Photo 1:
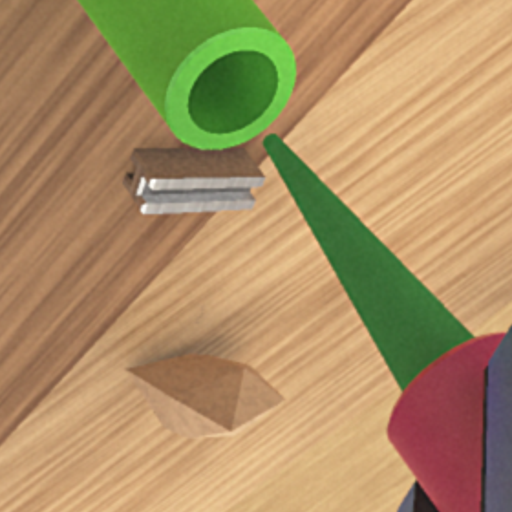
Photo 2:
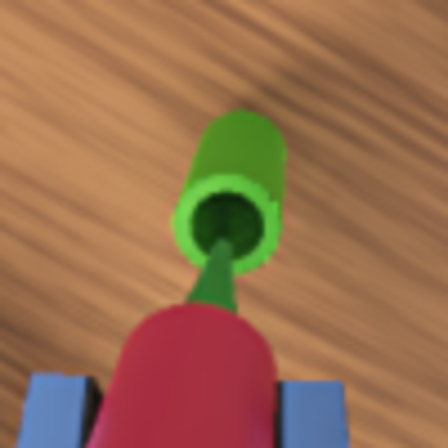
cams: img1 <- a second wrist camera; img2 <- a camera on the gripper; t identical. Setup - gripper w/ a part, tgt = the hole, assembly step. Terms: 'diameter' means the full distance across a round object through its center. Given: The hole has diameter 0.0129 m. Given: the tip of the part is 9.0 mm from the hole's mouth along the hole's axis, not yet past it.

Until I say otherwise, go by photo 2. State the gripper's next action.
It's lined up and straight, so push it straight in.
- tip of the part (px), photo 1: (270, 140)
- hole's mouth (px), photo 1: (234, 93)
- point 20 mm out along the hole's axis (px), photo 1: (315, 201)
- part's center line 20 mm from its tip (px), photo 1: (354, 252)
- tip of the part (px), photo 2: (222, 245)
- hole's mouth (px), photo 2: (226, 226)
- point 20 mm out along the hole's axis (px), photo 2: (217, 273)
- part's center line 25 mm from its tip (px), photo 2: (209, 312)
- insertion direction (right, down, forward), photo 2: [0.00, -0.25, 0.97]
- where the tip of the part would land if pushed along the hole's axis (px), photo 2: (226, 226)
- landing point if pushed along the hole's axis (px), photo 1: (234, 93)
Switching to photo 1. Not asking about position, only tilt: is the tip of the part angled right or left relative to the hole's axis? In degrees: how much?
0 deg
